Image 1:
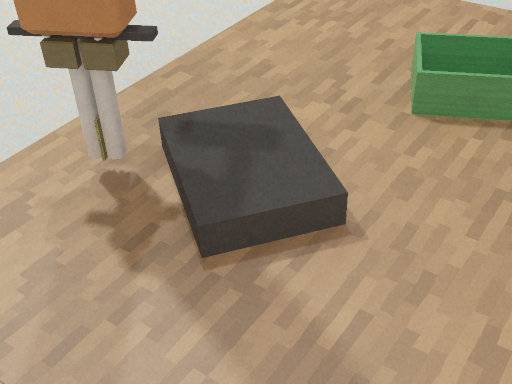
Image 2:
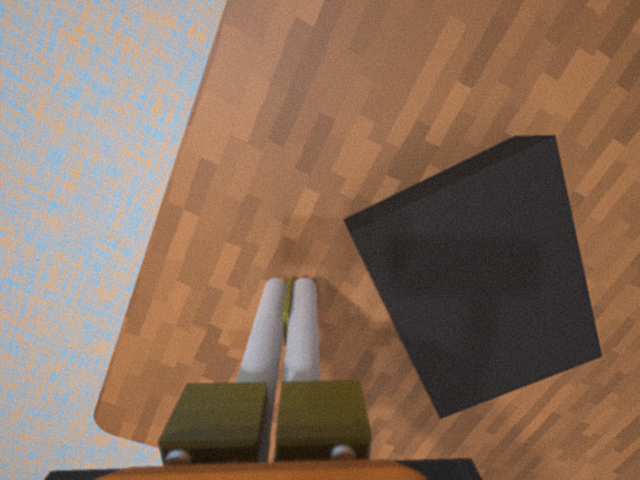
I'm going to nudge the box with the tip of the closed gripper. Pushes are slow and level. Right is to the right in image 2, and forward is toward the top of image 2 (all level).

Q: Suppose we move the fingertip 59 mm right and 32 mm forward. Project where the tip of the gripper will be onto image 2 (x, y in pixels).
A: (403, 232)

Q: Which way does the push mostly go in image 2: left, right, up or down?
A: right

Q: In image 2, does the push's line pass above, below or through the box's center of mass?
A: Above it

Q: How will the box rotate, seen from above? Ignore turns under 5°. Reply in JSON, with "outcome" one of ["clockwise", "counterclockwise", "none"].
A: {"outcome": "clockwise"}

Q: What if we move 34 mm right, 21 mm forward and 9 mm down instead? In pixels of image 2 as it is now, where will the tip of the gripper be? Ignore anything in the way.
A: (352, 248)

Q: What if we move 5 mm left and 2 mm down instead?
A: (281, 289)

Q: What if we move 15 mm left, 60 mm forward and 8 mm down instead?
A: (258, 176)

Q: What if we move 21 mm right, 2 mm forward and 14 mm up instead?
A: (330, 300)

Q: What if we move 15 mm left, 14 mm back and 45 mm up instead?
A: (249, 374)
